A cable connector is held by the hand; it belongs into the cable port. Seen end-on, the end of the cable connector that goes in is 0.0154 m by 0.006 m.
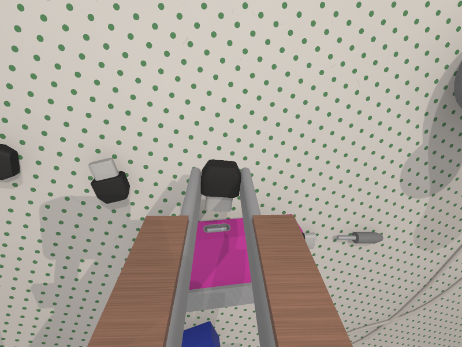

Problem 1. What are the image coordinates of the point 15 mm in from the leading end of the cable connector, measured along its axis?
[220, 186]
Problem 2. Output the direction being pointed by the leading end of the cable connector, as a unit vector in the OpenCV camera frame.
[-0.09, 0.87, 0.49]
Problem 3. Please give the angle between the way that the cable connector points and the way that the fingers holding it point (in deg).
86.0 deg
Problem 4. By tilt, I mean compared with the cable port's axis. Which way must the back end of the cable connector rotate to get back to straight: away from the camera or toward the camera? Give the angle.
Away from the camera, 4.1°
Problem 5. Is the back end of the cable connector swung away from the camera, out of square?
No
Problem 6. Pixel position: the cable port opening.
[216, 228]
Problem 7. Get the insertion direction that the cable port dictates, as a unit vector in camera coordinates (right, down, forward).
[-0.01, 0.90, 0.43]
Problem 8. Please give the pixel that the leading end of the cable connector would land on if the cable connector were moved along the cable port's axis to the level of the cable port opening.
[218, 234]
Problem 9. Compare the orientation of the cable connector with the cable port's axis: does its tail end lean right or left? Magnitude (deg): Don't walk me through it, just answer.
Right, 4.5 deg
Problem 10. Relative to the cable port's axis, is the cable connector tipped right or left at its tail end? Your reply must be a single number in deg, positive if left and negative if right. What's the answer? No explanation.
-4.5
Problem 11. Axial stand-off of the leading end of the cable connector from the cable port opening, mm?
19.1 mm
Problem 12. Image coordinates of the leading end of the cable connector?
[218, 208]
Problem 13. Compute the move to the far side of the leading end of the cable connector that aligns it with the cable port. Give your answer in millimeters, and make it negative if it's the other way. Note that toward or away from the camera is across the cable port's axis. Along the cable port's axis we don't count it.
6.8
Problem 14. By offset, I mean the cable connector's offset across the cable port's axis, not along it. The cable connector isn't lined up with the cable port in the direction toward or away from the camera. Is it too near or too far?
Too near
